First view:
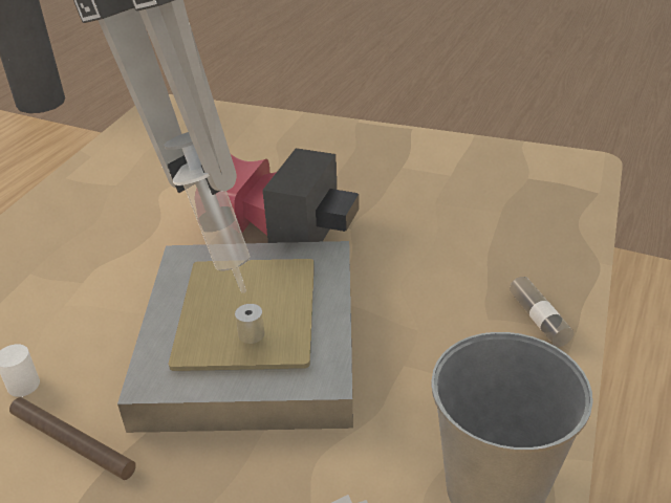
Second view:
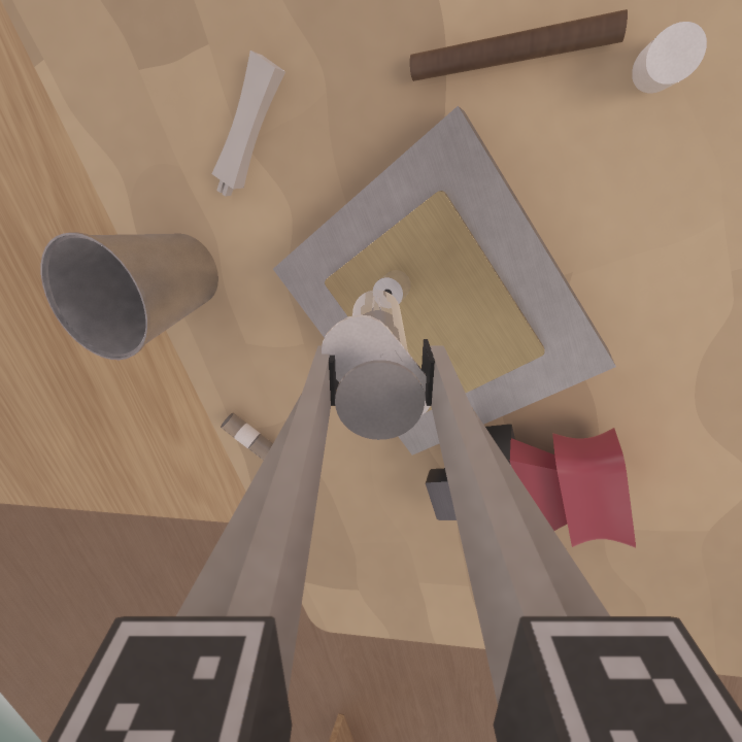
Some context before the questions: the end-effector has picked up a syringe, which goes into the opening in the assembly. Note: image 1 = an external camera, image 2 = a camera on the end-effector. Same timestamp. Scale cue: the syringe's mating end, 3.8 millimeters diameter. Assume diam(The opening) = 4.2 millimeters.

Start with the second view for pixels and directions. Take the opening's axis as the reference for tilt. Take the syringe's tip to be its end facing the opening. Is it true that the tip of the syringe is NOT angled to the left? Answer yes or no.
no
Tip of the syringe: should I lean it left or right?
Right.
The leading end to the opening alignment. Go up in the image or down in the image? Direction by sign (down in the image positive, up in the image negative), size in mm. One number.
1.7
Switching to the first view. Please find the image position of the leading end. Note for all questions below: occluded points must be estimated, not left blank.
x=243, y=291
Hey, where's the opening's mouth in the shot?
x=248, y=312
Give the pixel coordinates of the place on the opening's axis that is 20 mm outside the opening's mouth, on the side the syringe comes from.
x=244, y=283
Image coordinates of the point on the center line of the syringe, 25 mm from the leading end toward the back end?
x=228, y=249
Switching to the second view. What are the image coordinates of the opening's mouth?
x=387, y=293
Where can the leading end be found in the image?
x=376, y=299
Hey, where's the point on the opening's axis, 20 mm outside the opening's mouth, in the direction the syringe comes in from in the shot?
x=374, y=305
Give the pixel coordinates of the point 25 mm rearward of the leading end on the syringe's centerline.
x=376, y=319
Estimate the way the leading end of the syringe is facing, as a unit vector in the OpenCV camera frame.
[0.00, -0.45, 0.89]
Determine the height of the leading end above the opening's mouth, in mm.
16.0
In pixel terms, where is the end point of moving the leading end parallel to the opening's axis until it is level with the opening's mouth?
x=386, y=289
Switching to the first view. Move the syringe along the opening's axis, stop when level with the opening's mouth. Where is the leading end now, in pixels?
x=247, y=314
